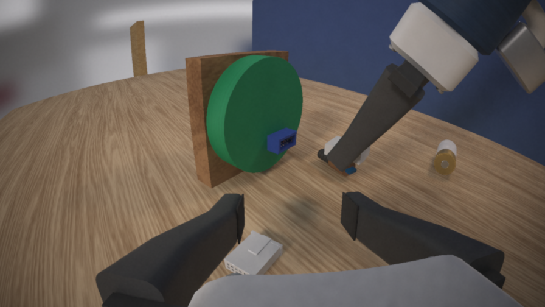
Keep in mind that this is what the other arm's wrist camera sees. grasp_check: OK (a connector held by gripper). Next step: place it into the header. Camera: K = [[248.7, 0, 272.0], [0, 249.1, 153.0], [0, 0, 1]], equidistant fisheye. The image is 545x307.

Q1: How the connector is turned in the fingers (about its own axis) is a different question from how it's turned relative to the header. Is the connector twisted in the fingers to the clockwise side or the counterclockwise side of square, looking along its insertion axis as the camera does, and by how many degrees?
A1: the clockwise side, 8 degrees
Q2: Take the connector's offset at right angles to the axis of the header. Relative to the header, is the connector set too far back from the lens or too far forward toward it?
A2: Too far forward toward the lens, 6 mm.
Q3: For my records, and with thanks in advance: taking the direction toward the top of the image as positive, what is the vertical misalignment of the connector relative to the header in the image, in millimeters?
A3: +9 mm
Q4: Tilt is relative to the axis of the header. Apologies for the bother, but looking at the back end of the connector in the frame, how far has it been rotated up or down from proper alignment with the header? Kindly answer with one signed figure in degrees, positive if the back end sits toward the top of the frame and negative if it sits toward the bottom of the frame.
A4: +4°
